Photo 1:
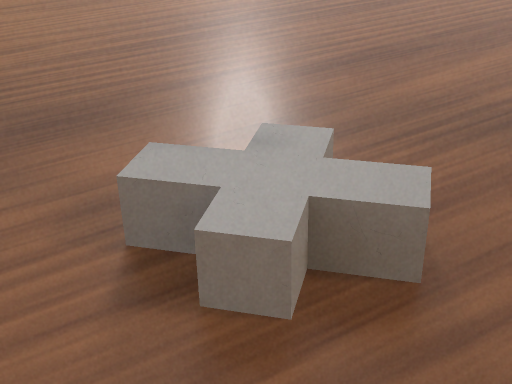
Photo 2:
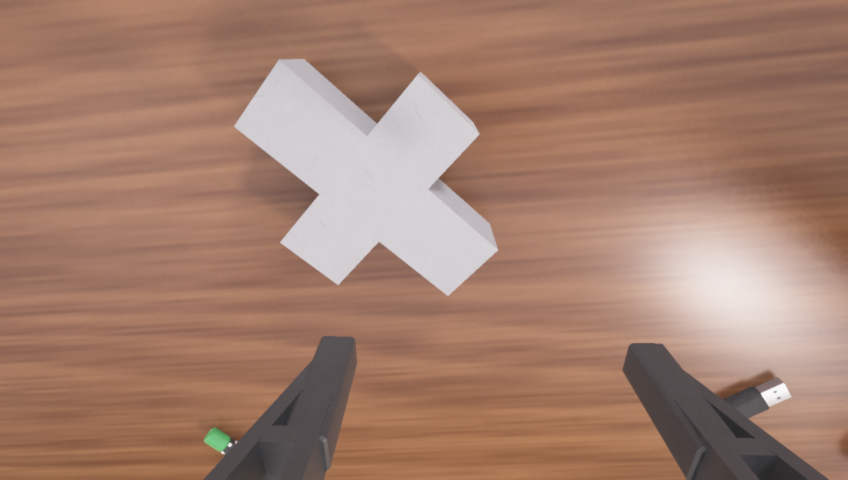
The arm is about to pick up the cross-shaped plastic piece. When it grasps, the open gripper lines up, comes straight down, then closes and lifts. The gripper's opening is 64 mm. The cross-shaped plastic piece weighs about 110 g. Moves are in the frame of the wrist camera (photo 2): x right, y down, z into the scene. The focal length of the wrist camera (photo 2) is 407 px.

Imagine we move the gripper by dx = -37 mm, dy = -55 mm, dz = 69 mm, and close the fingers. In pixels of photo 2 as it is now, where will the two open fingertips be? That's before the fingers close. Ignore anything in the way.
(293, 170) and (449, 172)

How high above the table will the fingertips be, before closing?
7 mm

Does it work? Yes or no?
Yes
